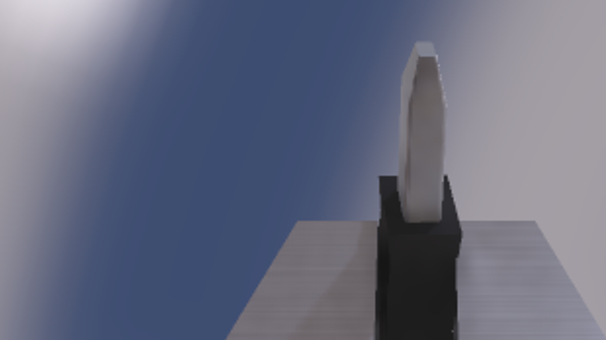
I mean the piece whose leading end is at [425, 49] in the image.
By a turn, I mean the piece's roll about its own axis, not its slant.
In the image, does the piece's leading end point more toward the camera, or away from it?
Toward
